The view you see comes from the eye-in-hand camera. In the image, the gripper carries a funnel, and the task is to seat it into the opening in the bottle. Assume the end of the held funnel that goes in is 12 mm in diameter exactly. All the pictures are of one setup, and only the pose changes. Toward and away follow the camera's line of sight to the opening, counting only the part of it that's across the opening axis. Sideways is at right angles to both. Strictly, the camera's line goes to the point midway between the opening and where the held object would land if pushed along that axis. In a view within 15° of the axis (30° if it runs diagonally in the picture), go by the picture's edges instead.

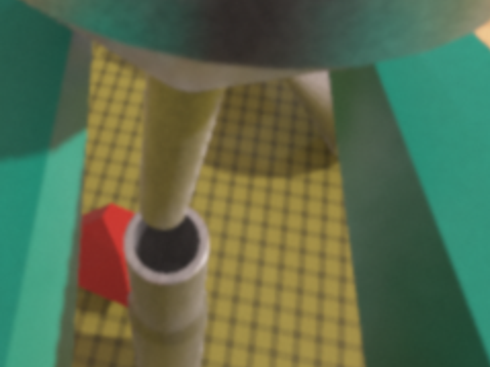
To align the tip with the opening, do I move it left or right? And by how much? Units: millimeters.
right, 0.6 mm
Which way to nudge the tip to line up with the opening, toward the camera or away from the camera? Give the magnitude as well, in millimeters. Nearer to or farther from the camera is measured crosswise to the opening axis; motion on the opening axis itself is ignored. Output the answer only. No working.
away, 2.9 mm
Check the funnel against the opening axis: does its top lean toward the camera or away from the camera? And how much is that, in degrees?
toward, 1°
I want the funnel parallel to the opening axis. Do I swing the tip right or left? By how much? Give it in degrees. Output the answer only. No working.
right, 5°

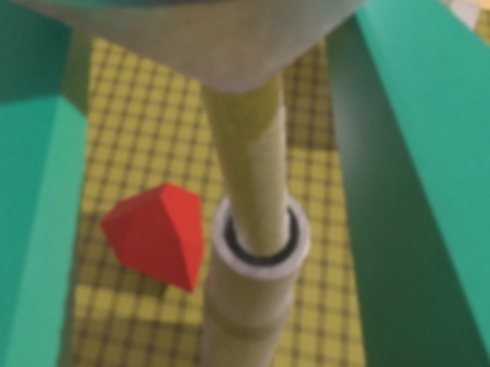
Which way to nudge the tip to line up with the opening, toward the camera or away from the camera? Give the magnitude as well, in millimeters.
away, 3.2 mm
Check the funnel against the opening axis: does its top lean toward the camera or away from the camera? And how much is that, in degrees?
away, 6°
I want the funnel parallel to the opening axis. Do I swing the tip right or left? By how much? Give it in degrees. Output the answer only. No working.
left, 10°

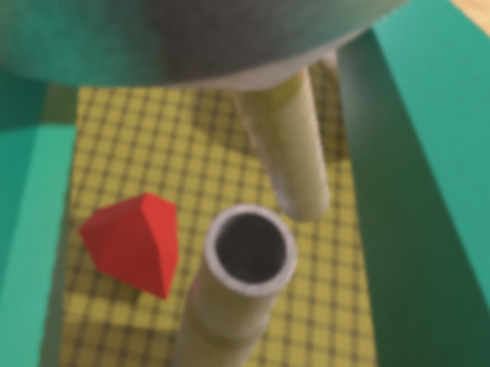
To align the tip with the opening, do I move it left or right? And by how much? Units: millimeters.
left, 5.6 mm
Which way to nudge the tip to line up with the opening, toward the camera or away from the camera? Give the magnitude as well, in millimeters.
toward, 6.9 mm
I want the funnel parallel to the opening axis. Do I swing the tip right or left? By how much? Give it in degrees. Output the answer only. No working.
left, 18°
